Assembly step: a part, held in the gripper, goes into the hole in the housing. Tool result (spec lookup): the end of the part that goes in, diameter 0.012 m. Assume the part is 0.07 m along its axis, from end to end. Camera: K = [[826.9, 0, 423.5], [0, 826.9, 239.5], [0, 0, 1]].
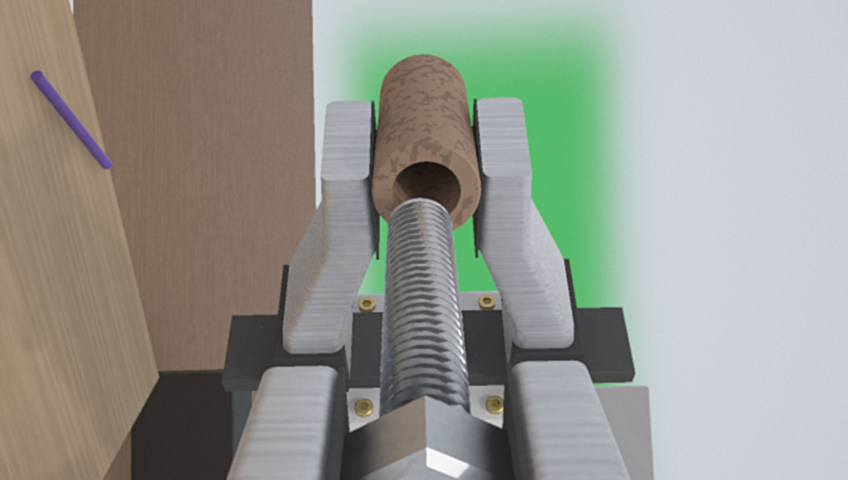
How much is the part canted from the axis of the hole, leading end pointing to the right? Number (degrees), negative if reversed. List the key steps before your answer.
Leading end at (419, 225)
50 mm back along its center line: (424, 407)
If it were straight, that would be at (423, 421)
The difference has a component of 2.2 px to the right
At about 7.72 px/mm, that's 2.2 / 7.72 = 0.3 mm
Its tail end leans asin(0.3 / 50) = 0° that way
=> 0

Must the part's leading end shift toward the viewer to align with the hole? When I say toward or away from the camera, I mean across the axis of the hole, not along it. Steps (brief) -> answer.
Leading end at (419, 225), hole at (426, 192)
Gap along the axis ≈ 5.7 mm
Pushed straight in, it lands at (419, 209)
Its miss has a component of 17.6 px away from the viewer
Scale that way ≈ 4.69 px/mm
Offset = 17.6 / 4.69 = 3.8 mm
=> Yes

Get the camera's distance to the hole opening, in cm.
15.3 cm
